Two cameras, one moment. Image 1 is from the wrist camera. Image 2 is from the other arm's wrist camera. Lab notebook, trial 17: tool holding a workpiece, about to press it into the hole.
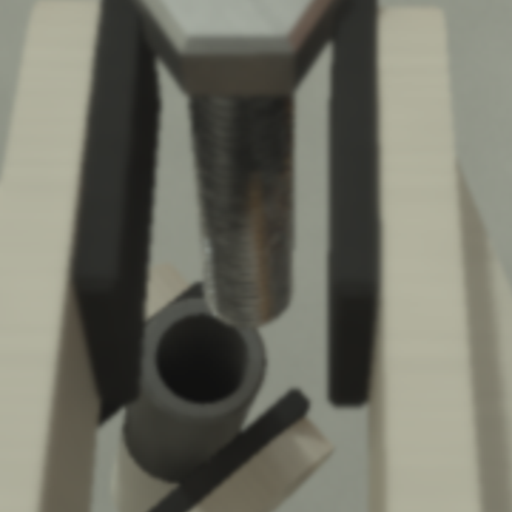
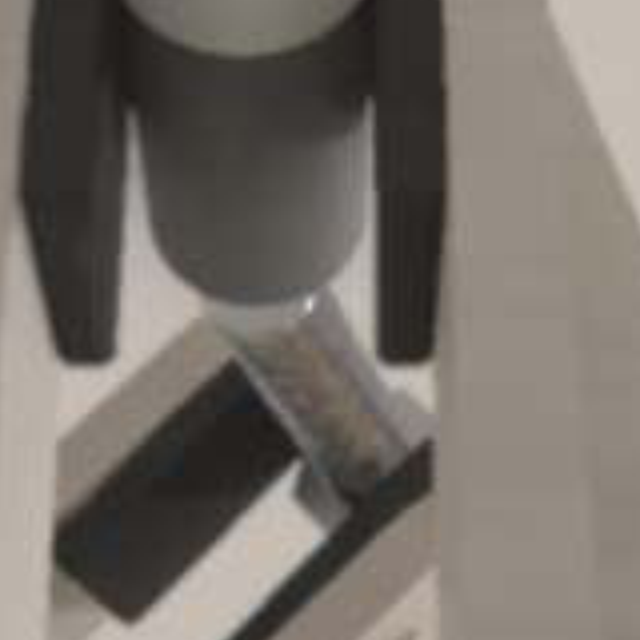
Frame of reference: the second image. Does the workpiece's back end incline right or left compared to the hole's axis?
Right
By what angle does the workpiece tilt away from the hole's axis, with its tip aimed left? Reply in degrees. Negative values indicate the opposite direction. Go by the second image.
13.4
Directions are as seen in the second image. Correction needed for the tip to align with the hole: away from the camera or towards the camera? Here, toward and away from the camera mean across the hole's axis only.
Towards
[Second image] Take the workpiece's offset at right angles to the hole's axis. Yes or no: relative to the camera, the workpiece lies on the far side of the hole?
Yes
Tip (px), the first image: [248, 291]
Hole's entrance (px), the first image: [202, 358]
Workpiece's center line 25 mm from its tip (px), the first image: [240, 58]
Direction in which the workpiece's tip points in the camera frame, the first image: [-0.03, 0.54, 0.84]
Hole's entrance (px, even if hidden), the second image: [257, 212]
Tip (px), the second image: [256, 282]
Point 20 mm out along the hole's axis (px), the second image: [266, 390]
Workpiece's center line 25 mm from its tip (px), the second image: [366, 453]
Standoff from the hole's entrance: 11.9 mm
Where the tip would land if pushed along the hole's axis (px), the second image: [250, 167]
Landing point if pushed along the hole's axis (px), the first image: [229, 342]
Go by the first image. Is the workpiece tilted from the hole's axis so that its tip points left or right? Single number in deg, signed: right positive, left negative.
10.7
